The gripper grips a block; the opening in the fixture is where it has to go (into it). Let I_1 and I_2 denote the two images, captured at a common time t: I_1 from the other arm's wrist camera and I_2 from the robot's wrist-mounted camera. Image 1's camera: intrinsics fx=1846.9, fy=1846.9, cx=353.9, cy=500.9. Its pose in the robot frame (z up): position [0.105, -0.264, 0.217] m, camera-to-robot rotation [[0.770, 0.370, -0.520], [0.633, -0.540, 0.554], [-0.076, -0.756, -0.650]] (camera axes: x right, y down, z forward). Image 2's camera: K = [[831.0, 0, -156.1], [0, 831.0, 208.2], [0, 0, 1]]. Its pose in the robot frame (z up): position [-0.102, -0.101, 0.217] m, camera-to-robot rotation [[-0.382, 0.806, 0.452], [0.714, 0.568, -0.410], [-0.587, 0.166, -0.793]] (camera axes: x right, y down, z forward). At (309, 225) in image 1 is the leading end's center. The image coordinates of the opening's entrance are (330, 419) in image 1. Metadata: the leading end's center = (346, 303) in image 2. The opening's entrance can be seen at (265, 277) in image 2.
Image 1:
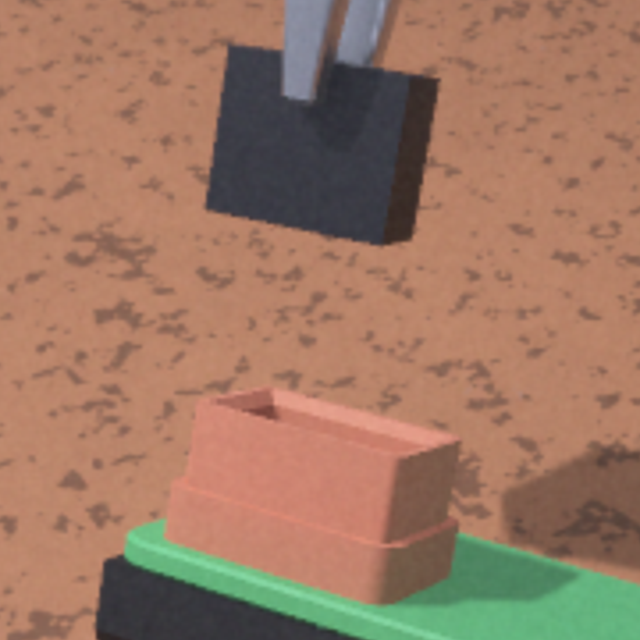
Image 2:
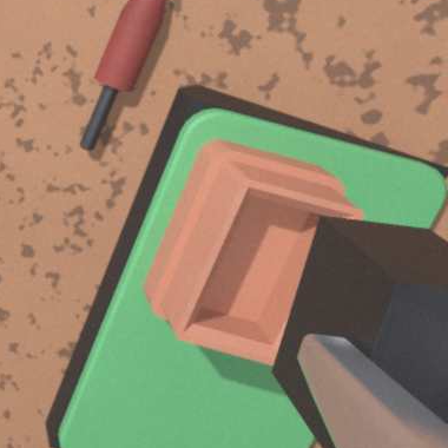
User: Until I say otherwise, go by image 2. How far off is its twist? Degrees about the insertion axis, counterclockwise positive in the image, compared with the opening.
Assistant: +8.6
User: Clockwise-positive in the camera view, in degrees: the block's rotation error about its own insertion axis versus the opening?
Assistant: -8.6°
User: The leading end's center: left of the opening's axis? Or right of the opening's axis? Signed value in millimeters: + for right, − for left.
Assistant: 1.6
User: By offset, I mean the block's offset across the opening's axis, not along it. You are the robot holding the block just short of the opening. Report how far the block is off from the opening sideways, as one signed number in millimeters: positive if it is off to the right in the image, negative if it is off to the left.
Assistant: +1.6 mm
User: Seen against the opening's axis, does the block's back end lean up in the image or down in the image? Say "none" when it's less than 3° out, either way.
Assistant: none
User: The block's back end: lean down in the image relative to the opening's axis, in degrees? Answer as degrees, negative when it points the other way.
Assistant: 0.0
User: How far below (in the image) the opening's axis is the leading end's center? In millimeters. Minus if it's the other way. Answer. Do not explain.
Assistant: -8.5
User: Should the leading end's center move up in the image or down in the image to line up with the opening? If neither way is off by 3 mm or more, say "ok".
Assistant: Down
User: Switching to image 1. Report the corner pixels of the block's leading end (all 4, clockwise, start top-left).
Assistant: (204, 210), (243, 206), (412, 240), (381, 247)
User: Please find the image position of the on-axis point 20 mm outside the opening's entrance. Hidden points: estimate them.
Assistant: (352, 291)
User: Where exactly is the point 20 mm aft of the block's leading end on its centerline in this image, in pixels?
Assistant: (330, 92)
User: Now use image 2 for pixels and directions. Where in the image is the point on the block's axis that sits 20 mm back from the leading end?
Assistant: (409, 367)
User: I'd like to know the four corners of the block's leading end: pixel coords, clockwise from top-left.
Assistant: (319, 214), (428, 228), (371, 385), (270, 371)
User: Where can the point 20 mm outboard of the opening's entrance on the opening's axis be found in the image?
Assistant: (305, 325)
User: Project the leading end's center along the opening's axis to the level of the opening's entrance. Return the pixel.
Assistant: (282, 237)
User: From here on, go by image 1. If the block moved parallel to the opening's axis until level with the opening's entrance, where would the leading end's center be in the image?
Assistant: (280, 406)
